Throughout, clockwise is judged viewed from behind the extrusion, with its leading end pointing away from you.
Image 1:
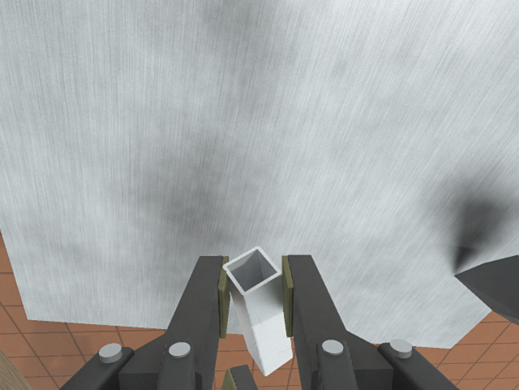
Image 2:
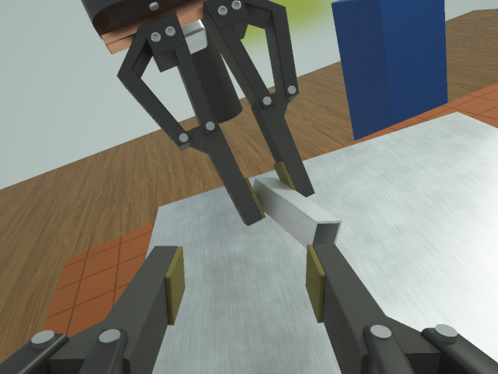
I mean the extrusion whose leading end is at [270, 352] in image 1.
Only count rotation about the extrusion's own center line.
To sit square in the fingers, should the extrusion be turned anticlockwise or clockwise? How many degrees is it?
31 degrees clockwise
